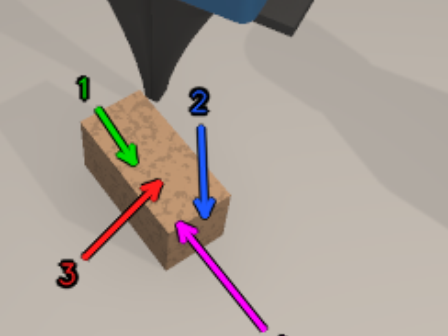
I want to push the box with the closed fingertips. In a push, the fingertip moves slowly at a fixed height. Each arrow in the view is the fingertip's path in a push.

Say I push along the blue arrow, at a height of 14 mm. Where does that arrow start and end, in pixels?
From (201, 127) to (204, 215)

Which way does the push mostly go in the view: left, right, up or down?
down

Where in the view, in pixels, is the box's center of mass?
(152, 179)

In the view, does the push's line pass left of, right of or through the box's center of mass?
Right of it

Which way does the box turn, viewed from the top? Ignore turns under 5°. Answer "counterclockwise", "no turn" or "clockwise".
clockwise
